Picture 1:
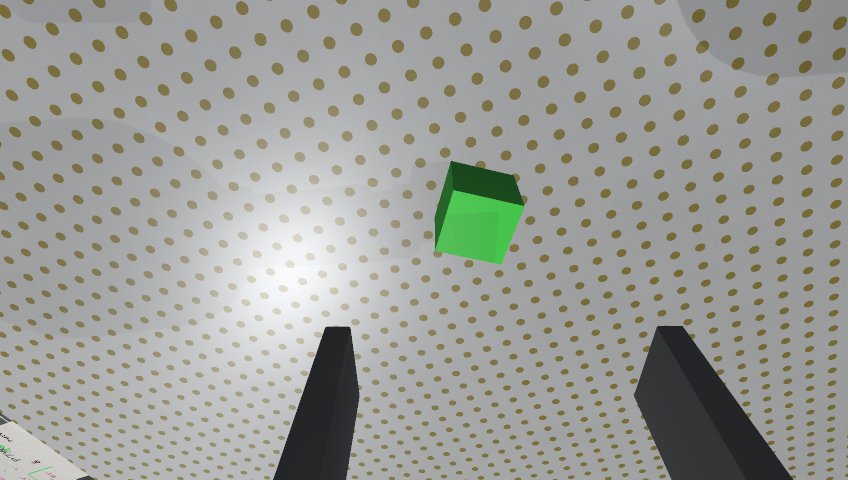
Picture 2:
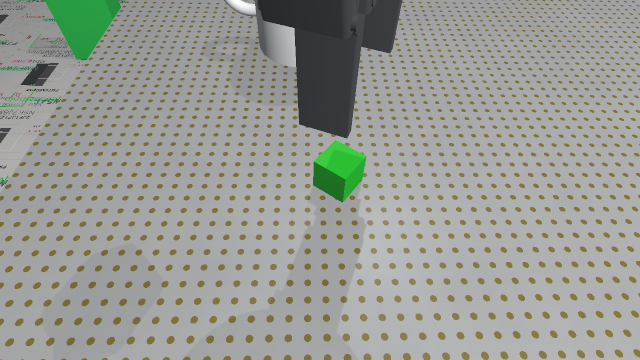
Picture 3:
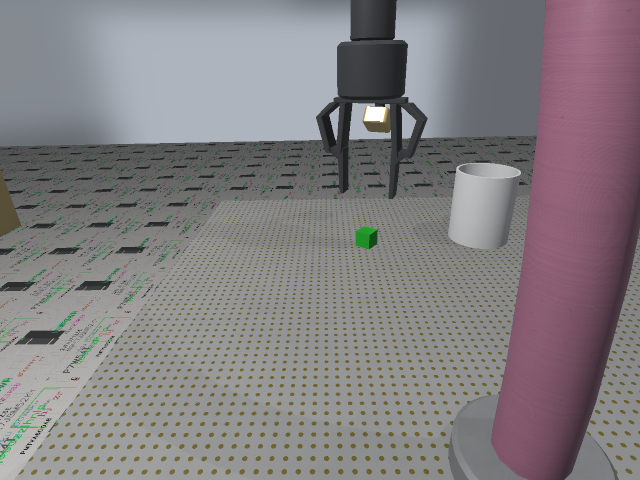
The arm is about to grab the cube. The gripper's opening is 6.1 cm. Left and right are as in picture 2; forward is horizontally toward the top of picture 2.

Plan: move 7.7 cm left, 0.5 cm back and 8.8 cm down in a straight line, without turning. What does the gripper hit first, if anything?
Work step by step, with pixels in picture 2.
Path of the gripper's tip: (350, 82) to (217, 201)
Height above the table: 7.5 cm to -1.4 cm
After 9.9 cm, a finger hits the table at (270, 158).
Answer: The table
